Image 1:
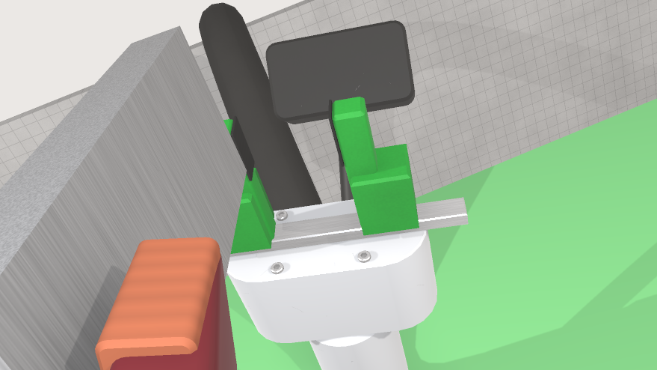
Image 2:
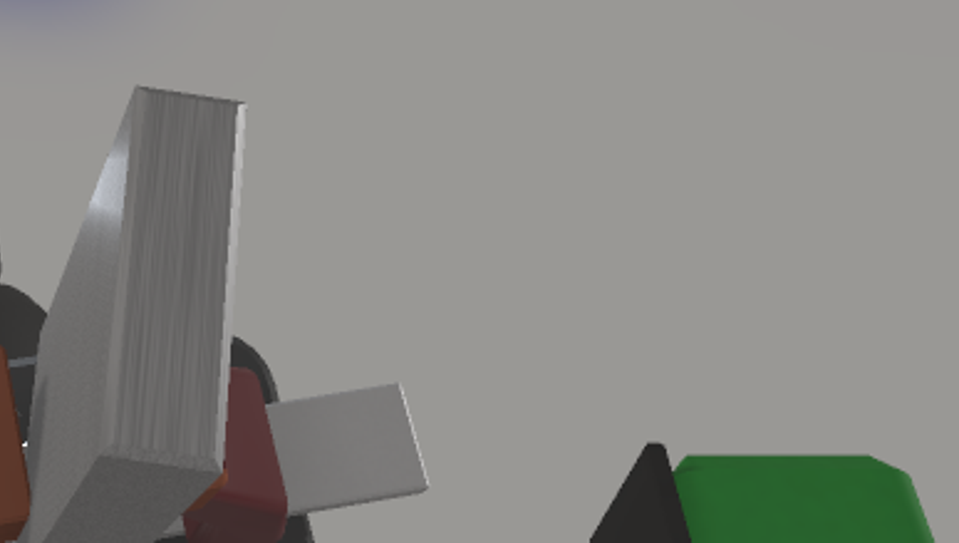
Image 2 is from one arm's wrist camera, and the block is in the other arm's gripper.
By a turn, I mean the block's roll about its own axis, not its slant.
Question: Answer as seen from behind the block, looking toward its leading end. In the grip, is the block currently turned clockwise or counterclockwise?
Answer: counterclockwise

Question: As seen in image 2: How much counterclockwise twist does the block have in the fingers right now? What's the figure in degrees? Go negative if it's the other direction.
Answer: -17

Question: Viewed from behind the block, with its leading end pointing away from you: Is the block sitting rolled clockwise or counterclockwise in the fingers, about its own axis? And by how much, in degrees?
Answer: 17° counterclockwise

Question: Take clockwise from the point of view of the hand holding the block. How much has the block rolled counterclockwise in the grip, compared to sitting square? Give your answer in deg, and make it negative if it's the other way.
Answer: 17
